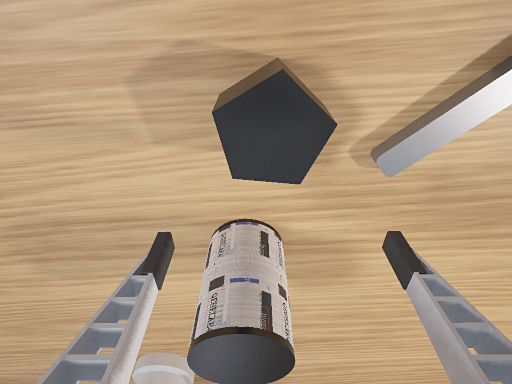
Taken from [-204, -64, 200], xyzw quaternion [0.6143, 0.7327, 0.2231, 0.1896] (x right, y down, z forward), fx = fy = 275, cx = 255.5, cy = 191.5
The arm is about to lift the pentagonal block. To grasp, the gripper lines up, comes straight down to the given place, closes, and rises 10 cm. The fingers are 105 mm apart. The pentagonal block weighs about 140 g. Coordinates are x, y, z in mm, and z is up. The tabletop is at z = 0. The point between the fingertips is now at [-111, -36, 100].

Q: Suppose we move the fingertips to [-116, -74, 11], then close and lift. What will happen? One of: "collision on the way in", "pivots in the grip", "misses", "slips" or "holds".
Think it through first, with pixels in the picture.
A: Open fingertips: [153, 144] and [293, 143]
Their height above the table: 11 mm
Way in: a finger hits the pentagonal block at [299, 169].
Answer: collision on the way in

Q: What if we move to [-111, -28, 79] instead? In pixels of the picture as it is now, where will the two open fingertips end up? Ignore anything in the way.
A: [197, 215] and [382, 214]

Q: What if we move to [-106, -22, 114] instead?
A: [197, 272] and [419, 272]

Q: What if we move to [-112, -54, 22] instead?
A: [176, 160] and [320, 160]

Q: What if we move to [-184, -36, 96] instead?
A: [177, 87] and [466, 85]

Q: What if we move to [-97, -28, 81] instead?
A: [196, 237] and [375, 236]

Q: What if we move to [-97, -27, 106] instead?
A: [189, 269] and [394, 269]

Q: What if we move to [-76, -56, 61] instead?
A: [159, 233] and [313, 232]

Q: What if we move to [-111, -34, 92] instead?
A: [182, 229] and [382, 229]
